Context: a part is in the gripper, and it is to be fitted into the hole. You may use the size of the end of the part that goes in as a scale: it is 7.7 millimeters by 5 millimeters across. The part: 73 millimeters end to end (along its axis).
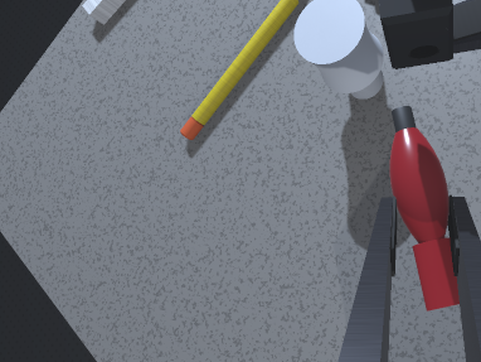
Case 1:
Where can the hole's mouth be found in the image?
(424, 52)

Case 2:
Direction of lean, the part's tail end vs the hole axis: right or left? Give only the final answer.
Right

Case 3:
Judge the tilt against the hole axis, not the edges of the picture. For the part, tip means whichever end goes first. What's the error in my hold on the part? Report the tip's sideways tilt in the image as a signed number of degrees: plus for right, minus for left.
-6°

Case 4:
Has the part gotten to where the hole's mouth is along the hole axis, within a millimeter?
Yes

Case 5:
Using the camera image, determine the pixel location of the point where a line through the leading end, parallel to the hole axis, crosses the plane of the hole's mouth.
(401, 107)

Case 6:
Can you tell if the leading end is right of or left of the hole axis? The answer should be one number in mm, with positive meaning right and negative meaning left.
-10

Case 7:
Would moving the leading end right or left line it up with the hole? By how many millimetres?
10 mm right

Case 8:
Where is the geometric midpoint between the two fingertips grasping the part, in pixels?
(422, 208)

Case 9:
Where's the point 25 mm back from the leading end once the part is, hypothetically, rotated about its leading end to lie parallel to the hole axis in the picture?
(408, 174)

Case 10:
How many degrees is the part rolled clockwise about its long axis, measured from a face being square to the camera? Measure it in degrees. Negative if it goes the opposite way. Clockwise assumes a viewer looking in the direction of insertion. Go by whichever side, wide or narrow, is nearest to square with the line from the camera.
4

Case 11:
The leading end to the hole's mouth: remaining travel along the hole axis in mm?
1 mm

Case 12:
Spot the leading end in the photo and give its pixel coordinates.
(401, 109)

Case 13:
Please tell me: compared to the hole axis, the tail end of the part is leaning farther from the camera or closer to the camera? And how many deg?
0°

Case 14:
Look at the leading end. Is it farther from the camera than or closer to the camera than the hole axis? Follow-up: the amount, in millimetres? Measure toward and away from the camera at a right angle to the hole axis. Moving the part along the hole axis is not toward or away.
32 mm farther

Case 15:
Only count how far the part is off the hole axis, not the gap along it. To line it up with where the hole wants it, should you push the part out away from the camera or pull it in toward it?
Pull in

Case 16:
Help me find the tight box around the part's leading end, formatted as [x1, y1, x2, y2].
[391, 105, 411, 113]
